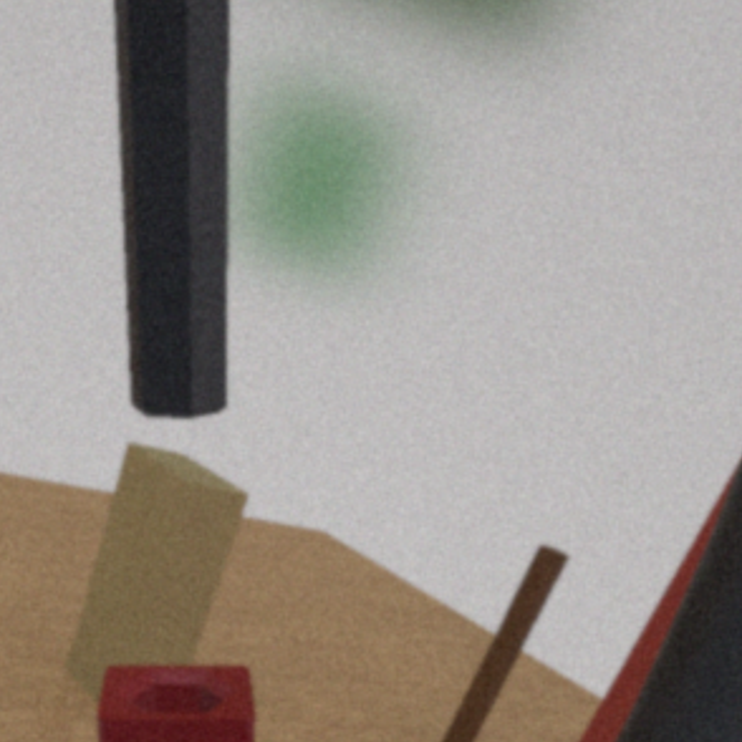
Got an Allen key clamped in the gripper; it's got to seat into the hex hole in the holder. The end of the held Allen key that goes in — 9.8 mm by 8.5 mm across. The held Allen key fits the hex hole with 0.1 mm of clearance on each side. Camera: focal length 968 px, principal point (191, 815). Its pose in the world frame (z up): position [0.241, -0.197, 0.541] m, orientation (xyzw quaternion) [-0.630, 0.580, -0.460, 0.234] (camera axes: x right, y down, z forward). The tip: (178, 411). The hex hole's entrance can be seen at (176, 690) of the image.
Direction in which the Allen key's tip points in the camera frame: [0.01, 0.85, 0.53]
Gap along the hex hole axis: 26.0 mm

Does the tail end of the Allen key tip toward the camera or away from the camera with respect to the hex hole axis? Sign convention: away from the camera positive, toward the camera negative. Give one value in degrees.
-1

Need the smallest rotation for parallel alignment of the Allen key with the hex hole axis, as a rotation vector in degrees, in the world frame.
[1, 1, 0]
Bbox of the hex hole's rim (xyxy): [131, 674, 222, 708]

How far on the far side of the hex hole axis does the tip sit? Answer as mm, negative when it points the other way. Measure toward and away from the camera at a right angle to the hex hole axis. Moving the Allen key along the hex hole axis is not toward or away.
8.6

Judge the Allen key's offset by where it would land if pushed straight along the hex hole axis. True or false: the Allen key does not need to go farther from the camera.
True

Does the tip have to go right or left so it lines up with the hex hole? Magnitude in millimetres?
0.4 mm left

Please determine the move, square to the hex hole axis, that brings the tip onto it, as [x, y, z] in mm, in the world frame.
[-8.6, 1.0, -0.3]

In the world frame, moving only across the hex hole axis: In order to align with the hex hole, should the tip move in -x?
Yes

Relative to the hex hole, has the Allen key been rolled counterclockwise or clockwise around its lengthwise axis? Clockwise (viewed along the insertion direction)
Clockwise

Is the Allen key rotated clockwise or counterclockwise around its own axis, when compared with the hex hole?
Clockwise
